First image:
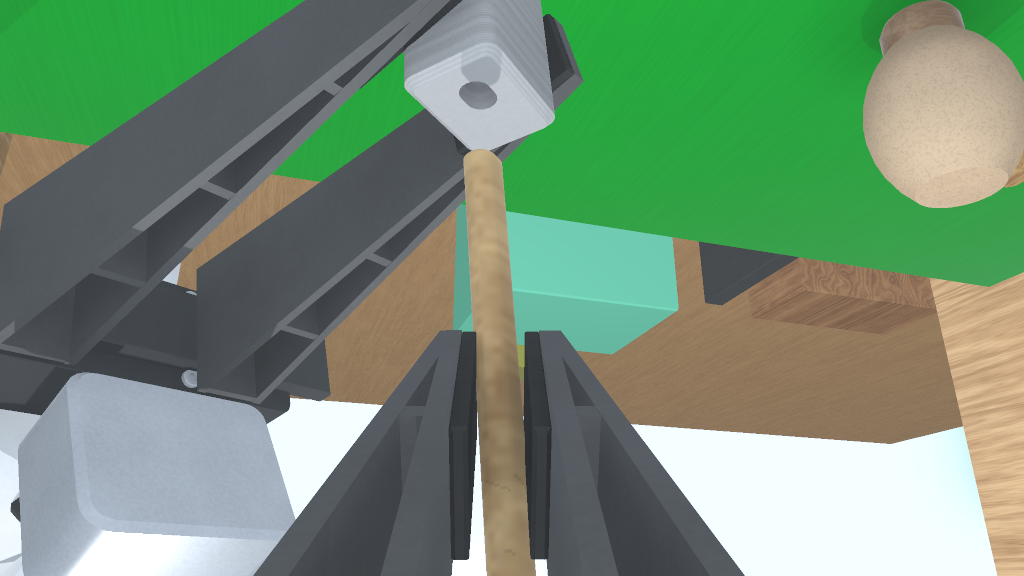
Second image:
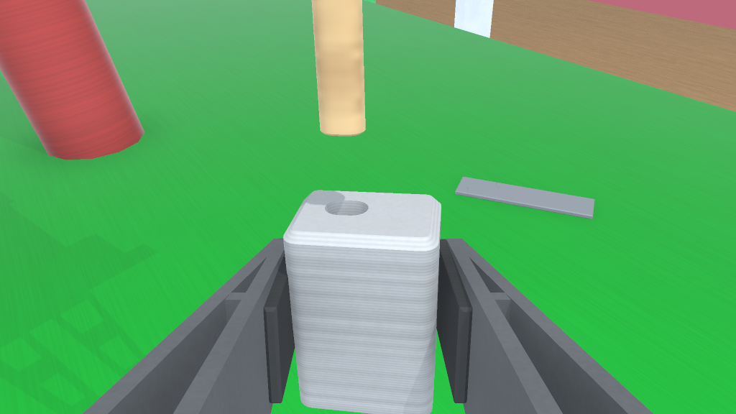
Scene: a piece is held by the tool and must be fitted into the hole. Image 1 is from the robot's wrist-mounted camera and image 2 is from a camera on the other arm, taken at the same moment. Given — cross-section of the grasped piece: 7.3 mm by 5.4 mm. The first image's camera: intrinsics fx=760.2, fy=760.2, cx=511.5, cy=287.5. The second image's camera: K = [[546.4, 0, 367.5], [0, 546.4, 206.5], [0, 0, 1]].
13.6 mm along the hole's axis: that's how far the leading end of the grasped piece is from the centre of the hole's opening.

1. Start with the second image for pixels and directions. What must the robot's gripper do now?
It's lined up and straight, so push it straight in.
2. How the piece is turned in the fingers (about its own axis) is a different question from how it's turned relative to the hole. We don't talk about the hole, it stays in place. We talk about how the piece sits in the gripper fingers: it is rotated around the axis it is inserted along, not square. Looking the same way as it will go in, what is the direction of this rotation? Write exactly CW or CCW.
CCW
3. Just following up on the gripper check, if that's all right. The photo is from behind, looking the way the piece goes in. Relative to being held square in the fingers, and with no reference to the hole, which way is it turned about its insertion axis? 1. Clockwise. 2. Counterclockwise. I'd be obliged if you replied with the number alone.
2
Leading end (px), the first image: (482, 160)
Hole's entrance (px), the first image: (478, 95)
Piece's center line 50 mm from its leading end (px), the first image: (503, 463)
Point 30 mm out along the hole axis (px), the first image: (488, 247)
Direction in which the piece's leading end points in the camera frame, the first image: [-0.07, -0.89, 0.44]
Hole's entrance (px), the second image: (346, 207)
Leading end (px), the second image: (343, 131)
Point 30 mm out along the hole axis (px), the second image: (337, 24)
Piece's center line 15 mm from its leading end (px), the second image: (338, 33)
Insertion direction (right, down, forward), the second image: [0.02, 0.89, 0.45]
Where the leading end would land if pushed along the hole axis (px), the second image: (346, 207)
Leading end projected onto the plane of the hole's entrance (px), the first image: (478, 95)
